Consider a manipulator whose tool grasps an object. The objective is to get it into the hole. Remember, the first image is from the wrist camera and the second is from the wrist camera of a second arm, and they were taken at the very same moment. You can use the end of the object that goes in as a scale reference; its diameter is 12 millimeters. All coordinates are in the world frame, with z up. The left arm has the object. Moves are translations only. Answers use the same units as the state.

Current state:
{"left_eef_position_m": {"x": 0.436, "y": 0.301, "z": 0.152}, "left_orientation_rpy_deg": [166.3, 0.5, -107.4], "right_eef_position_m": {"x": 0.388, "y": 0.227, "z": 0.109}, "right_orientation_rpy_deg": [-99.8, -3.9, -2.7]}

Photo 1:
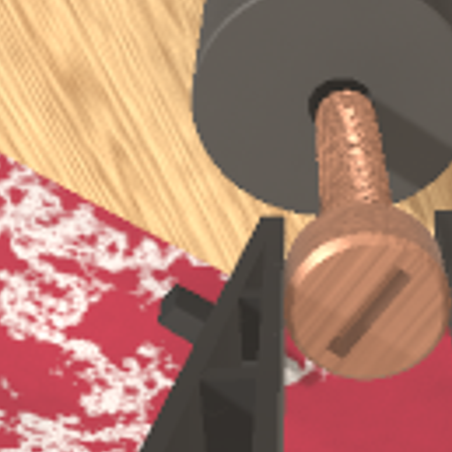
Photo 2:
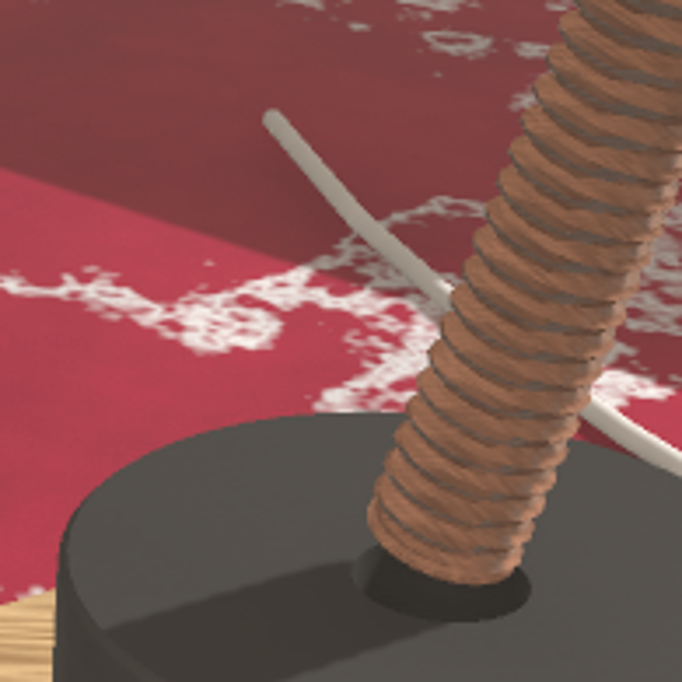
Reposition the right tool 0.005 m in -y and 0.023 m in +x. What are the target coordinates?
{"x": 0.411, "y": 0.222, "z": 0.109}

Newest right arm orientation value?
[-99.8, -3.9, -2.7]
